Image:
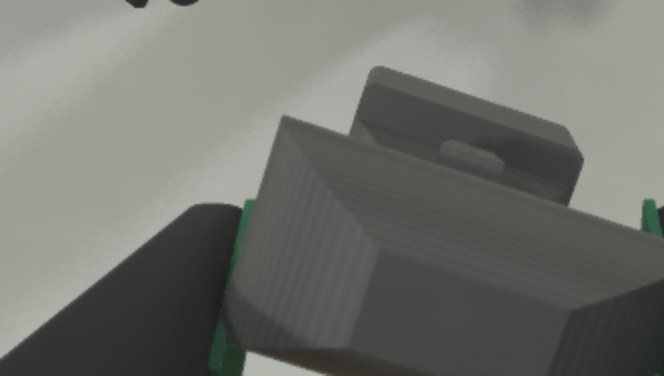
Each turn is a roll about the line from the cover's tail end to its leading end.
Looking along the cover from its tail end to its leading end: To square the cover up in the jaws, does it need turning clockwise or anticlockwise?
anticlockwise

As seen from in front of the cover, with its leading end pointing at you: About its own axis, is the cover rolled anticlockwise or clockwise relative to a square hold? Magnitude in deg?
18° anticlockwise

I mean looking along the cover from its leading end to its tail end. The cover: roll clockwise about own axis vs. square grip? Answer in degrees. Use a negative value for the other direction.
-18
